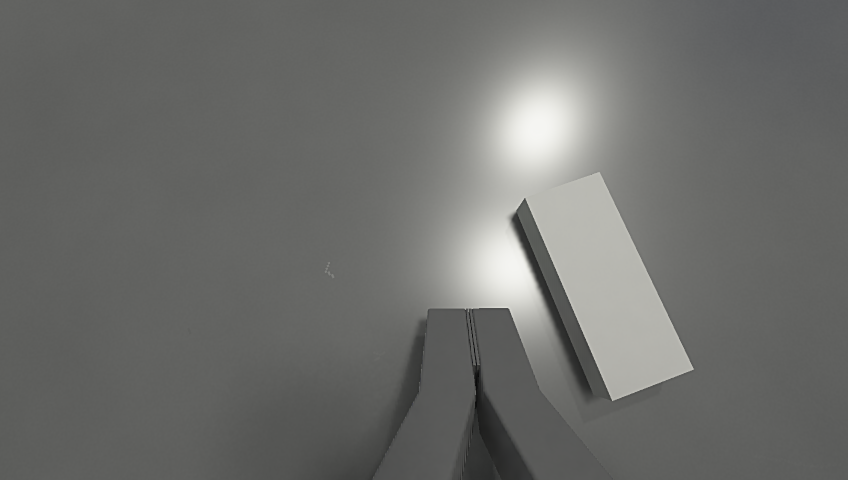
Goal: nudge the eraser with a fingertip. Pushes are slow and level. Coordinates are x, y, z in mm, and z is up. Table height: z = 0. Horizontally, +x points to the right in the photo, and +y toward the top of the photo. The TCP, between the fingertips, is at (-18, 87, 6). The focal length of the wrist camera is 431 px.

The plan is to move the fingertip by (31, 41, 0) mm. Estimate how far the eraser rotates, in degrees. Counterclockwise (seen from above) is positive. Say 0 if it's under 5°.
-36

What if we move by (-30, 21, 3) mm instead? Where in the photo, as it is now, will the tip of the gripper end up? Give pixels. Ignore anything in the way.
(352, 246)
